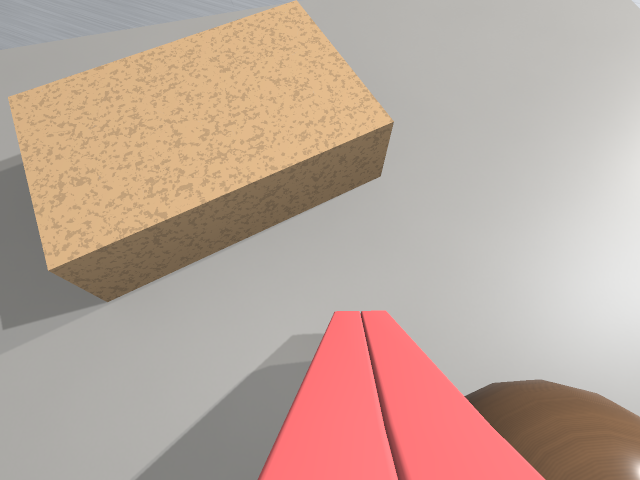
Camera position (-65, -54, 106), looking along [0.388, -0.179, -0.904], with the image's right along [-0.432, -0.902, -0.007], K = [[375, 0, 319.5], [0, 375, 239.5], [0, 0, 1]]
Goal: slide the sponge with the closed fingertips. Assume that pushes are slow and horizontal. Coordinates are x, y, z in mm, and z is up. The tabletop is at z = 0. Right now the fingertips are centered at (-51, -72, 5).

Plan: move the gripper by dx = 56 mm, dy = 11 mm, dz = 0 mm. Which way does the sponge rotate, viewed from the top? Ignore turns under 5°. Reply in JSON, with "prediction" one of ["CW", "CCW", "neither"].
{"prediction": "neither"}

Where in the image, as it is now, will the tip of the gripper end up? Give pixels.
(245, 188)

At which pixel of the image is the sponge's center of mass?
(209, 139)

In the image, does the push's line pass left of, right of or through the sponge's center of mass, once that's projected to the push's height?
Through it
